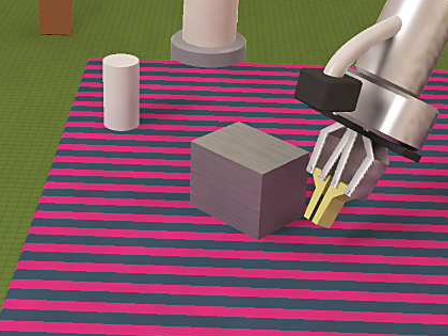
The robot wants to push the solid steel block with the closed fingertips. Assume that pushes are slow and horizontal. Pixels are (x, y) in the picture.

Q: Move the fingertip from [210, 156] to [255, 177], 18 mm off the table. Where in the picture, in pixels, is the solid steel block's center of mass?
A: [248, 178]

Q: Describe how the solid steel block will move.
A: It slides, and turns clockwise by about 45° (seen from above).
